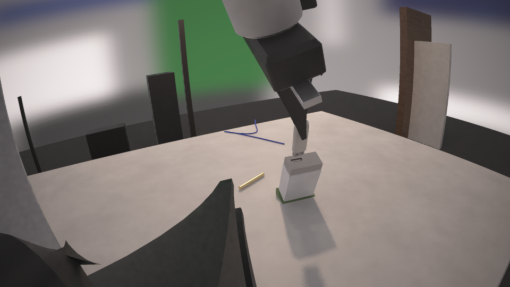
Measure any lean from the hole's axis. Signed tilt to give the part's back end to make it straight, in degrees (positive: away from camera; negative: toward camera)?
+7°
